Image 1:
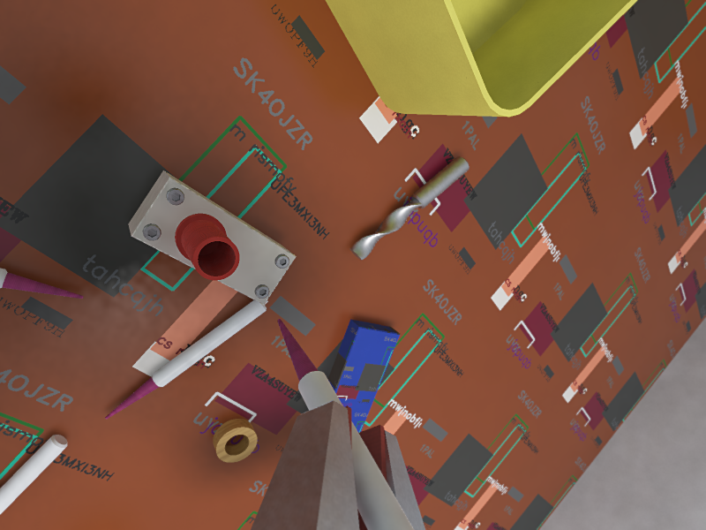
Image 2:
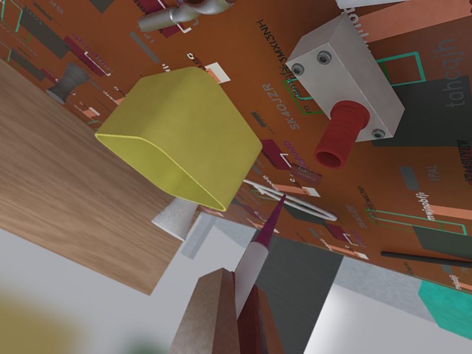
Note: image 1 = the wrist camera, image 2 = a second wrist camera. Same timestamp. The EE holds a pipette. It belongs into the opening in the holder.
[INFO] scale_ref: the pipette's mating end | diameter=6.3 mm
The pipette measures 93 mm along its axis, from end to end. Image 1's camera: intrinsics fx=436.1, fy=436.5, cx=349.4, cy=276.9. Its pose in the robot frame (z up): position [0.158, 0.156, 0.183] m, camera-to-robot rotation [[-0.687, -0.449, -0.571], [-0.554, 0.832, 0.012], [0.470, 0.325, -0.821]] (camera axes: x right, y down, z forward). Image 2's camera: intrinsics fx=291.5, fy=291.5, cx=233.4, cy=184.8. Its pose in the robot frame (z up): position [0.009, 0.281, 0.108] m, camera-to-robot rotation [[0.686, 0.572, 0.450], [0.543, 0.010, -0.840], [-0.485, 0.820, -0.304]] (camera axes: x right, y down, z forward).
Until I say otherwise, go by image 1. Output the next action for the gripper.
Swing the pipette's back end 13 degrees toward the top of the picture, pivoting on its tip. Move the pipette 11.4 mm left and 12.8 mm toward the top of the picture. Then push it straight in.
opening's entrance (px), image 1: (217, 259)
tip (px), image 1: (279, 320)
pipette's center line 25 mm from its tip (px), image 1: (307, 373)
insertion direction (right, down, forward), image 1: [-0.47, -0.32, 0.82]
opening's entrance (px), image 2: (328, 159)
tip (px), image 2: (284, 195)
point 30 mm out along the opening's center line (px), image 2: (304, 208)
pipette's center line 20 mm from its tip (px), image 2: (267, 230)
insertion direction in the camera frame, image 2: [0.48, -0.82, 0.30]
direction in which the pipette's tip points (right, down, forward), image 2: [0.45, -0.73, 0.51]
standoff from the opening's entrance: 33.5 mm
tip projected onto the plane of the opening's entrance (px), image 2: (314, 138)
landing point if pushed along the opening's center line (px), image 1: (250, 285)
